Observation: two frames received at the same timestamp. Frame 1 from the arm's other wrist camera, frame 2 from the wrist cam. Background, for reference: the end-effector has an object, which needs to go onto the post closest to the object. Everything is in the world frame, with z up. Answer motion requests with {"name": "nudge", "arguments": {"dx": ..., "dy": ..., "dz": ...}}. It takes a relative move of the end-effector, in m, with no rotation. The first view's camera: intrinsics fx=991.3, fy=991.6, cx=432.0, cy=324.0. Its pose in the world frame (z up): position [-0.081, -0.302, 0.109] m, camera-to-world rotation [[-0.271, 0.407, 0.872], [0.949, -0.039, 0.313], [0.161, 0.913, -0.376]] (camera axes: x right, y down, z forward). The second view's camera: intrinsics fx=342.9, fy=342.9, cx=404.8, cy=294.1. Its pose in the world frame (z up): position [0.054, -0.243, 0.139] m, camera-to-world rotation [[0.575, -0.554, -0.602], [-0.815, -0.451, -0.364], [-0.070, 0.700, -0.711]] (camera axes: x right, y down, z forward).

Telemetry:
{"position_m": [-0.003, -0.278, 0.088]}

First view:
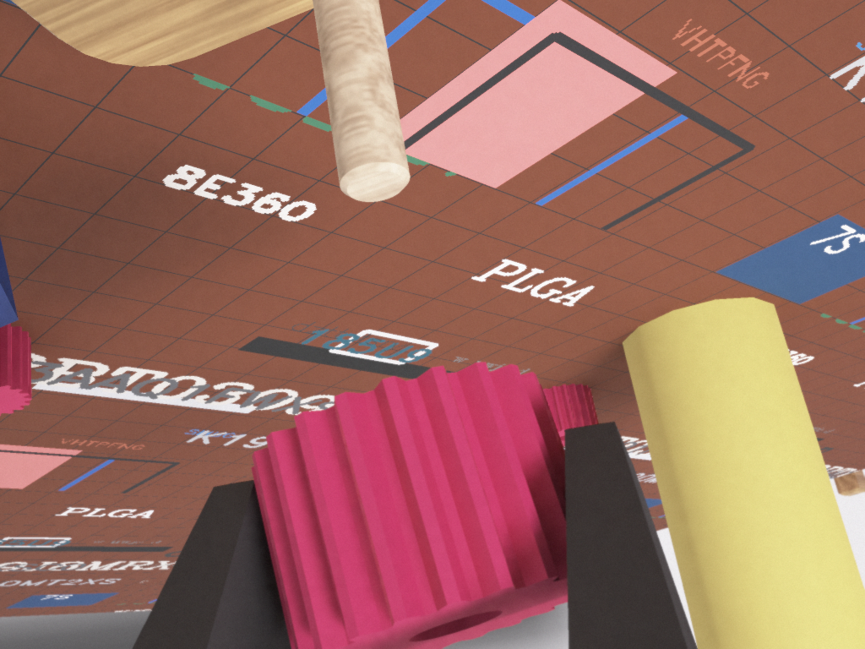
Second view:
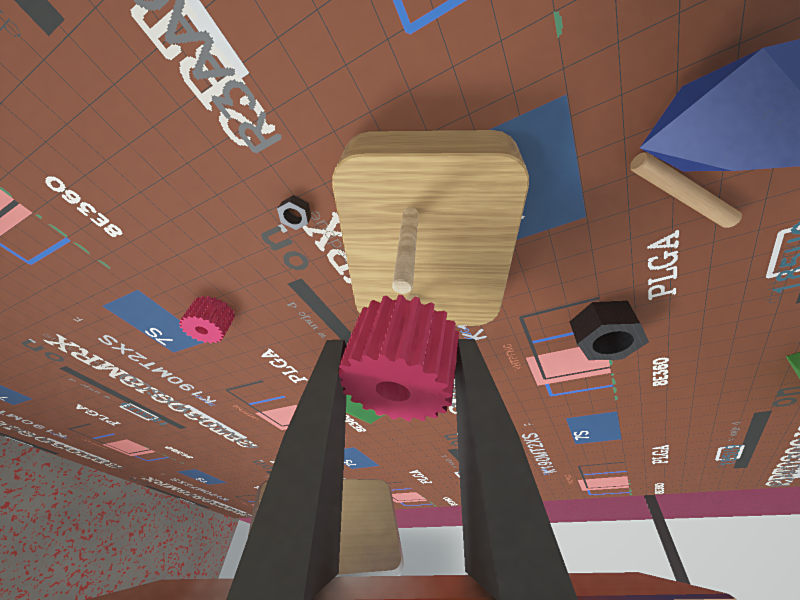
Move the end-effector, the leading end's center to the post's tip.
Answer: {"name": "nudge", "arguments": {"dx": -0.006, "dy": 0.000, "dz": -0.021}}

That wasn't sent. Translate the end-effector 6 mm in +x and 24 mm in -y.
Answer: {"name": "nudge", "arguments": {"dx": 0.006, "dy": -0.024, "dz": 0.000}}
